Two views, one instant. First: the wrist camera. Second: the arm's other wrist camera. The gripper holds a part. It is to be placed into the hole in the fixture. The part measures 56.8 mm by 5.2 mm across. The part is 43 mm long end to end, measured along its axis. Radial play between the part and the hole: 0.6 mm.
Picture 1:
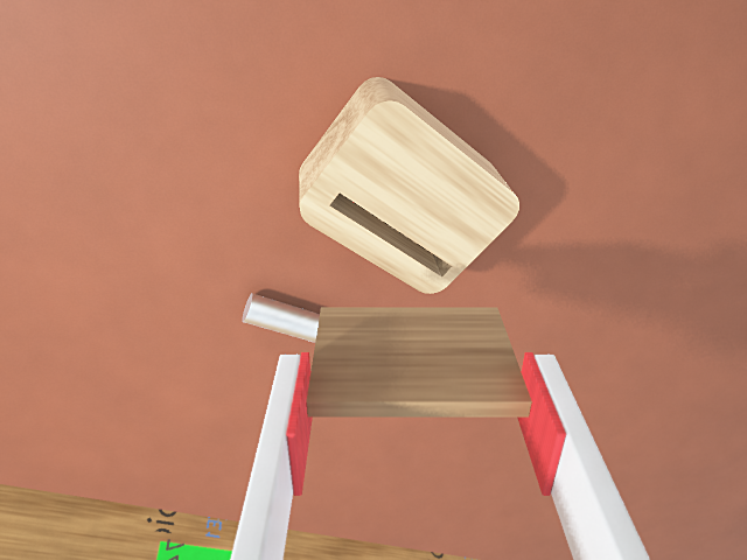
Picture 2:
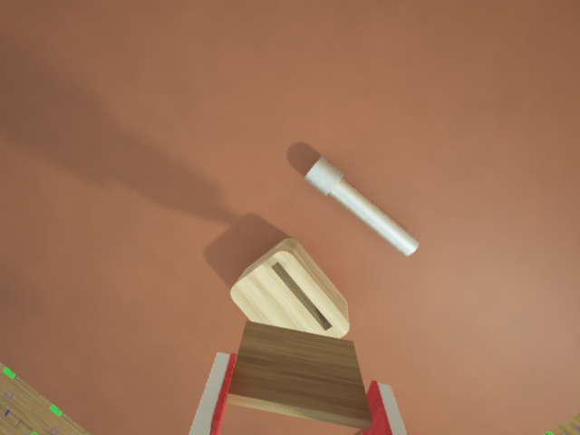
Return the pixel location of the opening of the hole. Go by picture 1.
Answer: (394, 237)
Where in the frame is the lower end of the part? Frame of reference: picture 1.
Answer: (408, 313)
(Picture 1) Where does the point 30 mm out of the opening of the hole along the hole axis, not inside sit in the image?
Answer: (407, 282)
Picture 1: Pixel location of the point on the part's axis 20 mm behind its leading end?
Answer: (412, 352)
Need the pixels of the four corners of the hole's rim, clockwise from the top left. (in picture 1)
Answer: (339, 192), (452, 266), (441, 277), (329, 205)
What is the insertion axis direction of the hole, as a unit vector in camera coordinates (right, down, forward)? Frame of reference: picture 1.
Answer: [-0.12, -0.58, 0.81]
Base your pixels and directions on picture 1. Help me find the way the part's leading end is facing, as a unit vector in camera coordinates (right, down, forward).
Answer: [0.00, -0.51, 0.86]
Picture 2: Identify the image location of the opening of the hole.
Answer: (302, 296)
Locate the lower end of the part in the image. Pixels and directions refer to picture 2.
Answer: (298, 334)
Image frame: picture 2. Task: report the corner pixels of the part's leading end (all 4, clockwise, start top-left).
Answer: (246, 320), (353, 340), (350, 348), (245, 328)
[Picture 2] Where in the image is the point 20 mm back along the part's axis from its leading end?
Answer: (298, 364)
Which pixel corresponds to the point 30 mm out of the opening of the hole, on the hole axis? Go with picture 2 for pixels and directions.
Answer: (297, 321)
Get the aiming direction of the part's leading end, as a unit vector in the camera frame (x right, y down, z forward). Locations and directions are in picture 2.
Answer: [0.06, -0.33, 0.94]
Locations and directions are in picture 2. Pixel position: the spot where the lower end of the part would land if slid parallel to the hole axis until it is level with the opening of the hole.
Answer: (305, 294)
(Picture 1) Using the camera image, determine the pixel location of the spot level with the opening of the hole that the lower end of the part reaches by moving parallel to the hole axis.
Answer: (388, 242)
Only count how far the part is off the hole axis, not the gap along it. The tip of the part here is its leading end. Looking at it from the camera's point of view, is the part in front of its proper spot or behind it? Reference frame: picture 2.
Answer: front
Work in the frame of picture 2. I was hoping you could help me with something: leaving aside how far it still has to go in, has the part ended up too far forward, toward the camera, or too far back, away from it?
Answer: forward
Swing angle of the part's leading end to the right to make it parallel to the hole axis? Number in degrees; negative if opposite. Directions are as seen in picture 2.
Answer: +7
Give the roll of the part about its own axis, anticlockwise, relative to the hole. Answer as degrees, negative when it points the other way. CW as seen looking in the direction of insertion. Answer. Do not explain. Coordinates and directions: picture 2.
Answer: +38
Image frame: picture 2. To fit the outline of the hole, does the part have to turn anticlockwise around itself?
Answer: no
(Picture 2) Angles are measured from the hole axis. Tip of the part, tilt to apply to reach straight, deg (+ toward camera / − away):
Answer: -5°
